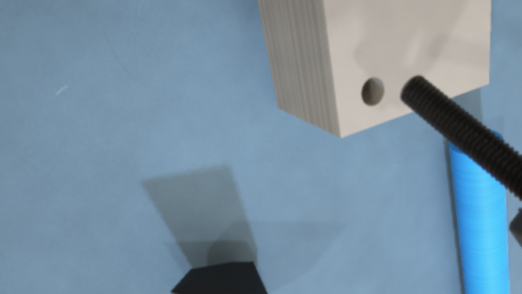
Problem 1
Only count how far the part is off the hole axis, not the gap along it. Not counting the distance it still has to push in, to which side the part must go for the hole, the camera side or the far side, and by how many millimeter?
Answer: To the far side, 14.1 mm.

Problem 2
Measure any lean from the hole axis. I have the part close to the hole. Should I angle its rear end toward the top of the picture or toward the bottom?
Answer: Top

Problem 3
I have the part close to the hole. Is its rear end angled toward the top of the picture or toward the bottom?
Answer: Bottom

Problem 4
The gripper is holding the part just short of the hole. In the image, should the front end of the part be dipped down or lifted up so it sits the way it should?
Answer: down

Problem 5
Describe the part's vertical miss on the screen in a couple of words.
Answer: Too far up

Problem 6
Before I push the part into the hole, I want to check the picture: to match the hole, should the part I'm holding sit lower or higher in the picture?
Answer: lower

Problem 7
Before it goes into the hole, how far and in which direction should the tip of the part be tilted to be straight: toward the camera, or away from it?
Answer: 15° away from the camera
